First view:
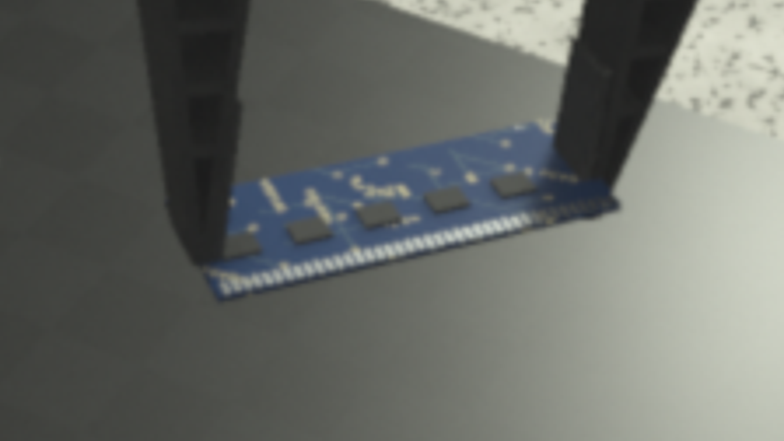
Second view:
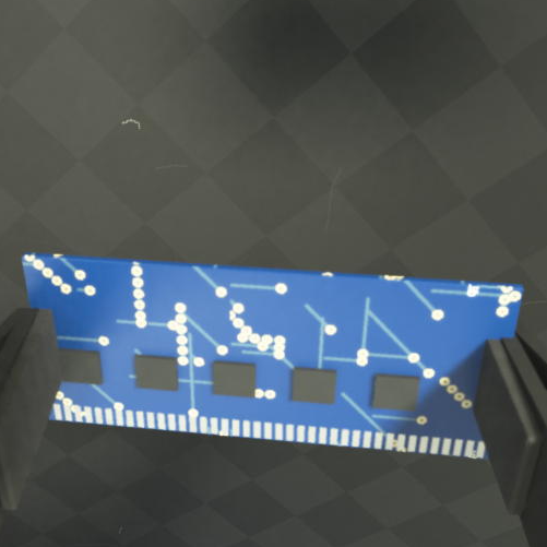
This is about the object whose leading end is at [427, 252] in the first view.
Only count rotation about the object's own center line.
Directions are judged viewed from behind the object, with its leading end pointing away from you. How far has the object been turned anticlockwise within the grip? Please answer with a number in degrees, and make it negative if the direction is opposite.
-7
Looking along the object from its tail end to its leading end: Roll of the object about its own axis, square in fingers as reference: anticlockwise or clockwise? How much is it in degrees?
7° clockwise
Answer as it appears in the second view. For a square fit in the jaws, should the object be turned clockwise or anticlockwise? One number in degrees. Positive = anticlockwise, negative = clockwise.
7
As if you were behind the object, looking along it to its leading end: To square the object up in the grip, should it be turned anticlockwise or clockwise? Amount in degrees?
7° anticlockwise
